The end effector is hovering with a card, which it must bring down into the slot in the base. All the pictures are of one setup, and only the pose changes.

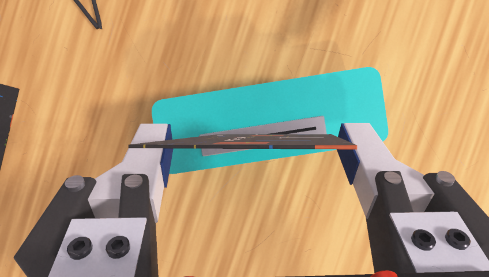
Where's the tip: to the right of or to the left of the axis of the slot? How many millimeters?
Right, 5 mm

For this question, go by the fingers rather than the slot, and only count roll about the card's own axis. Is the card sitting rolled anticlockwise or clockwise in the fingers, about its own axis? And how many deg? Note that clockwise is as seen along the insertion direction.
0 degrees

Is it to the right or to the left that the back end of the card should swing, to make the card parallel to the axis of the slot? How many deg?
Right, 8 degrees
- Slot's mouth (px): (262, 136)
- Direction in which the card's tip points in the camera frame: [0.18, -0.04, 0.98]

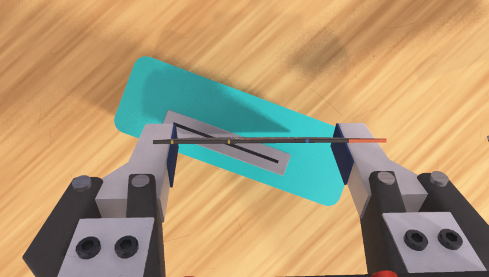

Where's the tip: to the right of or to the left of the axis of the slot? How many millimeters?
Right, 10 mm

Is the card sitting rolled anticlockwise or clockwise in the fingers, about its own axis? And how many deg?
0 degrees

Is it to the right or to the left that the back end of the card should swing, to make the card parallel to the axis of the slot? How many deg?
0 degrees
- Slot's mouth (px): (226, 143)
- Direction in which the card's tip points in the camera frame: [-0.06, -0.01, 1.00]

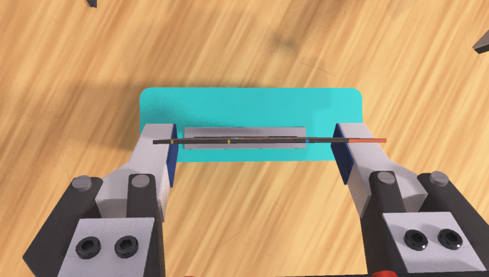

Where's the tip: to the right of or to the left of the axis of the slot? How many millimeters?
0 mm

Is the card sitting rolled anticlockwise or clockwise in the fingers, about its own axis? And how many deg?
0 degrees

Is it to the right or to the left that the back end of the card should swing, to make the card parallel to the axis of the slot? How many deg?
0 degrees
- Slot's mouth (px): (245, 137)
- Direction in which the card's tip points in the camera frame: [-0.06, -0.01, 1.00]

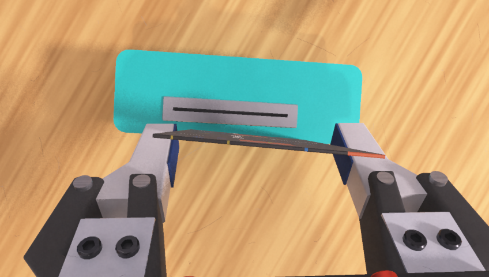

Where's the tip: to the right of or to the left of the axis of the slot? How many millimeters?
Right, 8 mm

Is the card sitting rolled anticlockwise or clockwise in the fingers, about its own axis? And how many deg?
Clockwise, 6 degrees

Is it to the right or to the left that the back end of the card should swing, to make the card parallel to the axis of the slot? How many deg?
0 degrees
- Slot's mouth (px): (230, 112)
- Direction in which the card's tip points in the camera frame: [-0.05, -0.04, 1.00]

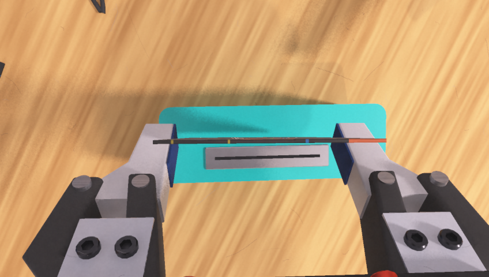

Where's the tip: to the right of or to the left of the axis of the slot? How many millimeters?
Left, 11 mm

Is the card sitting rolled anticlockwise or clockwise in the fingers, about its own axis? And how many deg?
0 degrees

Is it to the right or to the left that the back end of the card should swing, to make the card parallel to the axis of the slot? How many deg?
0 degrees
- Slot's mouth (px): (267, 157)
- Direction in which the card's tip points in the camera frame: [-0.06, -0.01, 1.00]

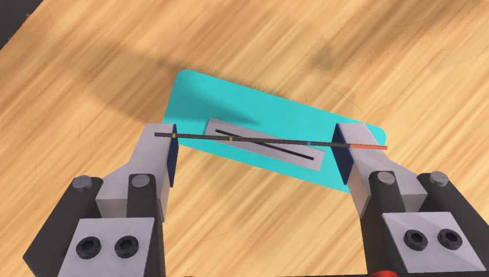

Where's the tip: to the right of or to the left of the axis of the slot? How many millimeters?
Left, 11 mm

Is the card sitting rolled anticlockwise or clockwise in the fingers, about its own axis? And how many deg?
Clockwise, 4 degrees

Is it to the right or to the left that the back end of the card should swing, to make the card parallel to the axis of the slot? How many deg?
0 degrees
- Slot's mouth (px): (265, 144)
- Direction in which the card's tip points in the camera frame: [-0.07, -0.01, 1.00]

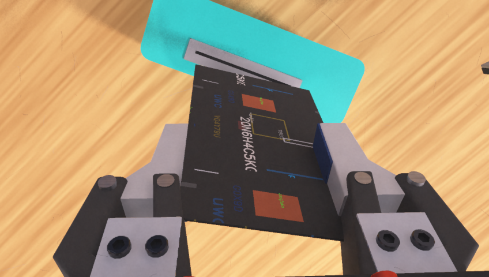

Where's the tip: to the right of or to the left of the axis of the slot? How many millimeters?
Right, 3 mm

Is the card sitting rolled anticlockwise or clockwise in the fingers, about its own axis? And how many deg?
Clockwise, 14 degrees

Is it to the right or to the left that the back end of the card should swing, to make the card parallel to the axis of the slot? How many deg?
0 degrees
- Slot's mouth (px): (244, 69)
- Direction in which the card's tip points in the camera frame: [-0.06, -0.60, 0.80]

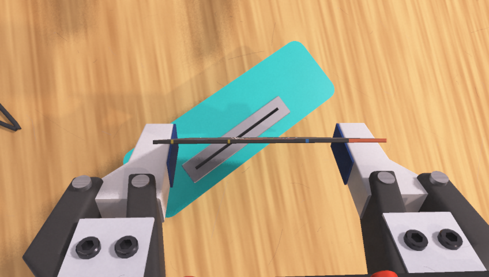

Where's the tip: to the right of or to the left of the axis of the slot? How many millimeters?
Right, 2 mm

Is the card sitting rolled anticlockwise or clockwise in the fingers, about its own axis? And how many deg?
0 degrees

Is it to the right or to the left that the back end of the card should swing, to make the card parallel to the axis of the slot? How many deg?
Right, 6 degrees
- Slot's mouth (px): (238, 137)
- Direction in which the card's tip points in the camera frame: [-0.06, -0.01, 1.00]
